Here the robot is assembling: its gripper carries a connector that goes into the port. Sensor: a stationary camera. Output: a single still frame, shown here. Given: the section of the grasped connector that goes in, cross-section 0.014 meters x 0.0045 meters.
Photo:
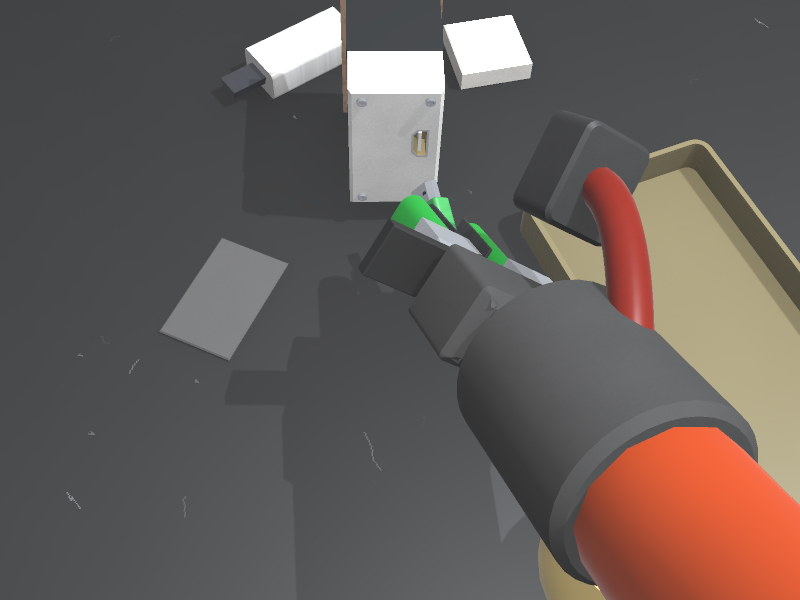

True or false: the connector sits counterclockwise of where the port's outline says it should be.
False.

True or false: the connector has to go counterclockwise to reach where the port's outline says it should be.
True.

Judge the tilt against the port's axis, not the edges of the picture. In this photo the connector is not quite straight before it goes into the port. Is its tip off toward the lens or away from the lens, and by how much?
Toward the lens, 16.5°

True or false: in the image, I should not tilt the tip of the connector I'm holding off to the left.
True

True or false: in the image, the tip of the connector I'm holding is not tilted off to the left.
False

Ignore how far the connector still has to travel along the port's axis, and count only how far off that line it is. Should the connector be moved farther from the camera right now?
No
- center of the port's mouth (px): [419, 143]
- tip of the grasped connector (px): [421, 187]
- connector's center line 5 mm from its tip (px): [424, 198]
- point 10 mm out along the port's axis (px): [420, 162]
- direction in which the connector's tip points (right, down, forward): [-0.24, -0.93, 0.27]
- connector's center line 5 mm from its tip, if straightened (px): [422, 197]
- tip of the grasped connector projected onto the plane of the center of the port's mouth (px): [419, 147]
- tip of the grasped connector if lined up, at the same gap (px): [421, 183]
